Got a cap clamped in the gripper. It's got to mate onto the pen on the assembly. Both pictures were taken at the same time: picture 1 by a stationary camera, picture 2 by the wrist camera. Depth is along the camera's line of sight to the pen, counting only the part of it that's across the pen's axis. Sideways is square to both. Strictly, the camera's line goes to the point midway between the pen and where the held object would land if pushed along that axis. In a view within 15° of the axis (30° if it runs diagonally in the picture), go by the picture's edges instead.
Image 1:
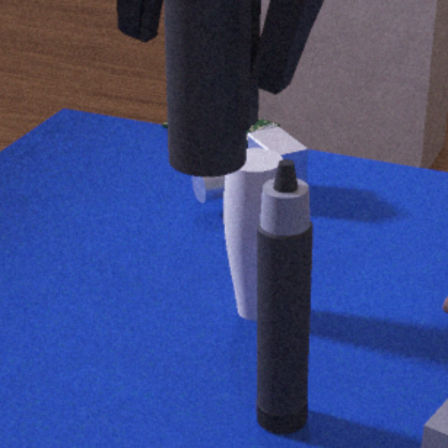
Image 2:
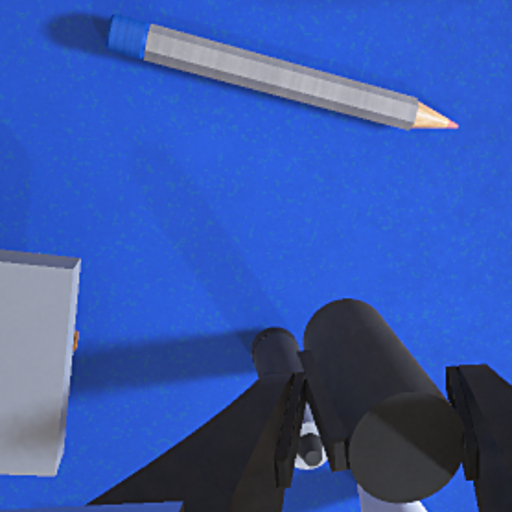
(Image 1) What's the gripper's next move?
Move the cap 18.1 mm right and 25.2 mm to the far side. Then slide it straight on.
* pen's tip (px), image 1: [286, 162]
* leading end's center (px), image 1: [207, 161]
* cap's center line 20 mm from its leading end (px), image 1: [206, 71]
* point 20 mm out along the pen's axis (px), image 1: [287, 83]
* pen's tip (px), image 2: [313, 458]
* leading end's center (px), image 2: [345, 339]
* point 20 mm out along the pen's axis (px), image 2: [329, 503]
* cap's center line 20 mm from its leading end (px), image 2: [366, 375]
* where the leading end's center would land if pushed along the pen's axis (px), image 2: [334, 322]
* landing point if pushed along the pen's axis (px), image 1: [208, 211]
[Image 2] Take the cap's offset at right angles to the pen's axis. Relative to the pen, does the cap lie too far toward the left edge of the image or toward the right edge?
It lies too far toward the right edge.
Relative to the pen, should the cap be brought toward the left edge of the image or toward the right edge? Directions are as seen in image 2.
It should be brought toward the left edge.
